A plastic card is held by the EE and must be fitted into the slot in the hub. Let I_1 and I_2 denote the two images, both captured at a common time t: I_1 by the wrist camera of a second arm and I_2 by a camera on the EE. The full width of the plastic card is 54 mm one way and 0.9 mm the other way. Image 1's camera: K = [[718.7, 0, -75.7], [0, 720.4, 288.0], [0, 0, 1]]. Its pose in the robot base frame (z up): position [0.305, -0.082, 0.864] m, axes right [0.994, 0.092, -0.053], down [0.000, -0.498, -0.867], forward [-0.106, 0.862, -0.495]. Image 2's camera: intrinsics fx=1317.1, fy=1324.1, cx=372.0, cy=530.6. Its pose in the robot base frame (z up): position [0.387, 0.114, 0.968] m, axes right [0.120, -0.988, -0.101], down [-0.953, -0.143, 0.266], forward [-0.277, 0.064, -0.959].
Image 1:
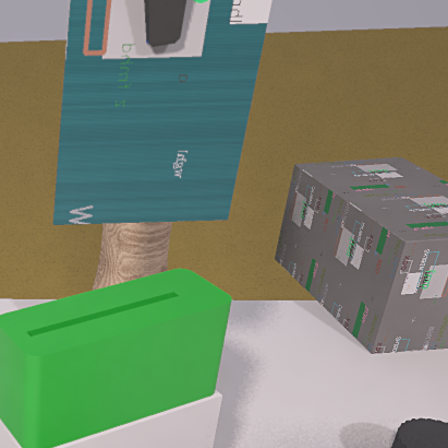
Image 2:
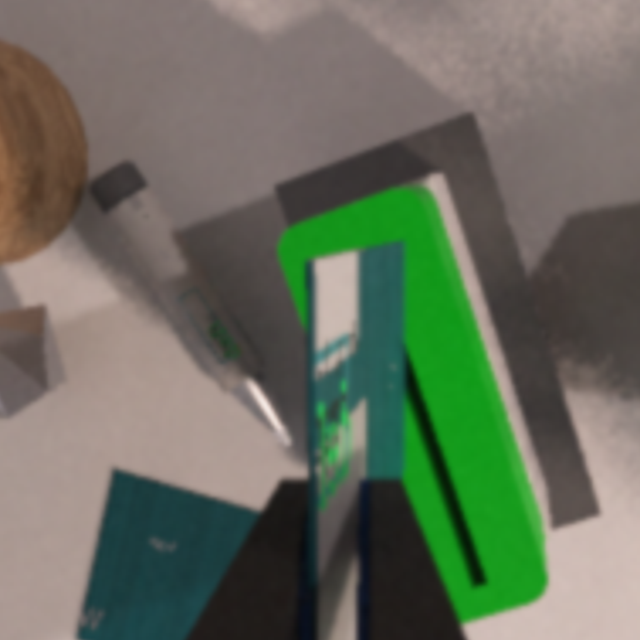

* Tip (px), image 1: (140, 222)
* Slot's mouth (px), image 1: (105, 313)
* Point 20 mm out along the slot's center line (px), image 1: (109, 258)
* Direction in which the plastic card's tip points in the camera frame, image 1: [0.02, 0.88, 0.48]
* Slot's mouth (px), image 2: (430, 441)
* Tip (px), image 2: (401, 421)
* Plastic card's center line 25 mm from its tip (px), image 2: (384, 449)
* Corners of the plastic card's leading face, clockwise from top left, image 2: (399, 250), (405, 250), (403, 583), (397, 582)
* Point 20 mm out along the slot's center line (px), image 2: (423, 466)
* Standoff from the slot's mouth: 31 mm
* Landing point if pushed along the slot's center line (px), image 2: (415, 388)
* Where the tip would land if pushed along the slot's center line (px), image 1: (131, 307)
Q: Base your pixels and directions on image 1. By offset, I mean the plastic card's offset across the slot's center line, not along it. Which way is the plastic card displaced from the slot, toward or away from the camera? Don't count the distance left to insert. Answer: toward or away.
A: away
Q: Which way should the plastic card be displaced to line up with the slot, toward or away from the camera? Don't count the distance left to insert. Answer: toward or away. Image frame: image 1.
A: toward
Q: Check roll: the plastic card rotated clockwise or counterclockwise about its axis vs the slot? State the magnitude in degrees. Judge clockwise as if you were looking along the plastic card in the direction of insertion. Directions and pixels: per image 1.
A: 19.5° clockwise
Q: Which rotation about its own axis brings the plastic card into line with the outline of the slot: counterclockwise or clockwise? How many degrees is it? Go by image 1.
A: 19.5° counterclockwise
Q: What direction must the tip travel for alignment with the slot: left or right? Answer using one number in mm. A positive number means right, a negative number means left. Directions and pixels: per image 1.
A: -8
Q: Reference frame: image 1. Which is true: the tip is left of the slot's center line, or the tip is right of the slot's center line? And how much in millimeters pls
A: 8 mm right
